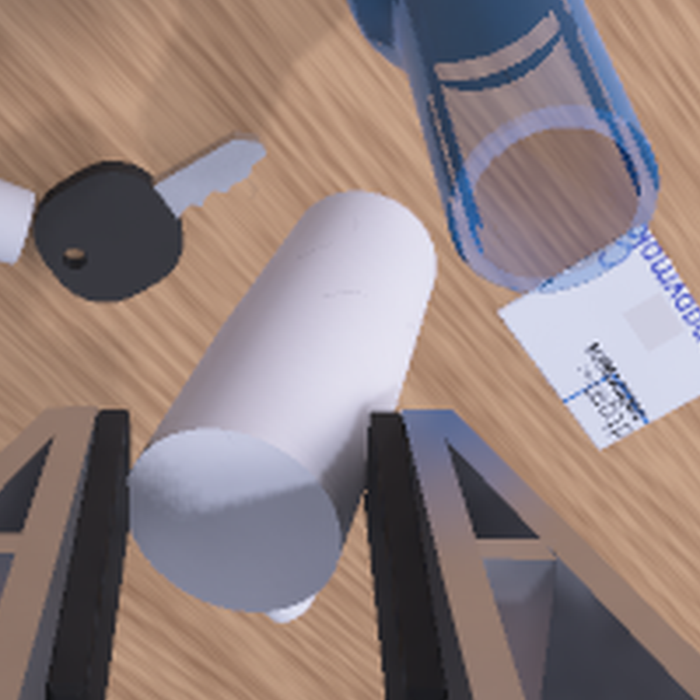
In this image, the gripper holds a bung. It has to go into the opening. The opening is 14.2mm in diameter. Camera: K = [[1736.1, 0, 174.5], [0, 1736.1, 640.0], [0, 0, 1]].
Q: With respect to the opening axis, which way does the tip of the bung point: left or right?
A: Right
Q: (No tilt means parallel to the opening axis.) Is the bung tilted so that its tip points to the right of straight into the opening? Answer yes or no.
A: yes
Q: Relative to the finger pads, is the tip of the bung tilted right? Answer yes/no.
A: Yes
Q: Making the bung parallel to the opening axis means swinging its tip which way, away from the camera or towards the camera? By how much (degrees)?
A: 9 degrees towards
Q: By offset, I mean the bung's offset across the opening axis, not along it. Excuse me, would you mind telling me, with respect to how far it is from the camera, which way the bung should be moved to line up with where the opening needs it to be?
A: Farther from the camera
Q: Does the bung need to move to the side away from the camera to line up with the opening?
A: Yes
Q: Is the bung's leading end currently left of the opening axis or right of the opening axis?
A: Left
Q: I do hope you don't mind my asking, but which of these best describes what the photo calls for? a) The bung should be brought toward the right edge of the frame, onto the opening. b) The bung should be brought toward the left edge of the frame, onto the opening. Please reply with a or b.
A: a
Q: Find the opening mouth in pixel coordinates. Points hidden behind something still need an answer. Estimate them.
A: [553, 205]
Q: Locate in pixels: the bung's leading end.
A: [362, 259]
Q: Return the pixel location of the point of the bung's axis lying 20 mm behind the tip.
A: [294, 397]
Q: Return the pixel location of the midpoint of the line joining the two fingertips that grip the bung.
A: [248, 457]
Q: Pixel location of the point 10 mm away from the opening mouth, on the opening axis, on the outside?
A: [577, 271]
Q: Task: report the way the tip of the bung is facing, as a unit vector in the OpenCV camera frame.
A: [0.32, -0.64, 0.70]
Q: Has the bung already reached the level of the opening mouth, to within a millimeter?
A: No
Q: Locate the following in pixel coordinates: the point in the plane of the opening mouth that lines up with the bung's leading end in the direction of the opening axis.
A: [351, 203]
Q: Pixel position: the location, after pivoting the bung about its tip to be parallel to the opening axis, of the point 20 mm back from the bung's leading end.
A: [392, 412]
